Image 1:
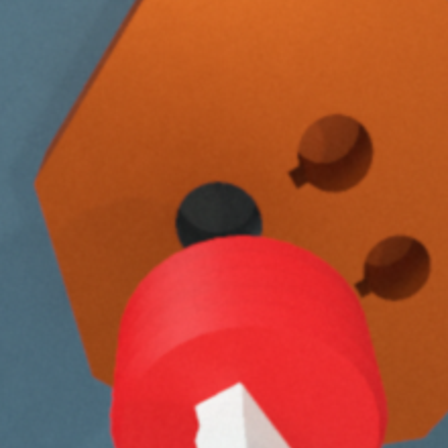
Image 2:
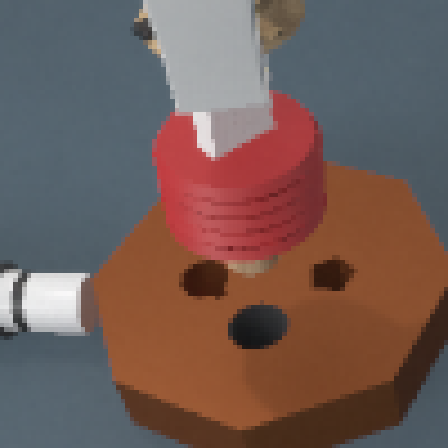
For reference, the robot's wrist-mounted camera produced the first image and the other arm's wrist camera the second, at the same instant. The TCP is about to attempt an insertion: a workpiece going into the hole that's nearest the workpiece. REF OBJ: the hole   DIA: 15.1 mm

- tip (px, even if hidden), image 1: (241, 295)
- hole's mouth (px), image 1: (219, 225)
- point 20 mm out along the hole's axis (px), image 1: (223, 271)
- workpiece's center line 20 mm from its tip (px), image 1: (246, 366)
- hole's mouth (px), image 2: (258, 326)
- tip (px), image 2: (252, 255)
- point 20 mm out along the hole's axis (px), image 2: (242, 271)
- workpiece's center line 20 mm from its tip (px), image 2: (244, 192)
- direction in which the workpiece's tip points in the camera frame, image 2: [0.06, 0.83, 0.55]
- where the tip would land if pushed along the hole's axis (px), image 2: (269, 316)
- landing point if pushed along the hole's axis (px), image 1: (235, 243)
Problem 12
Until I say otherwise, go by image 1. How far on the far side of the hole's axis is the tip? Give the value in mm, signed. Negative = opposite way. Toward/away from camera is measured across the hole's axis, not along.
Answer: 3.3
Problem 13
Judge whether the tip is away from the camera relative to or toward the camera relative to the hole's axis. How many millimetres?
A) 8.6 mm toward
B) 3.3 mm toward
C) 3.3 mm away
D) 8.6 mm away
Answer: C
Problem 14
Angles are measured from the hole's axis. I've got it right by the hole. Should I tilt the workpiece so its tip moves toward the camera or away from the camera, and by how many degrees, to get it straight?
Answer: Tip away from the camera, 5°
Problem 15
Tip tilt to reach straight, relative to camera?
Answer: 5° away from the camera.
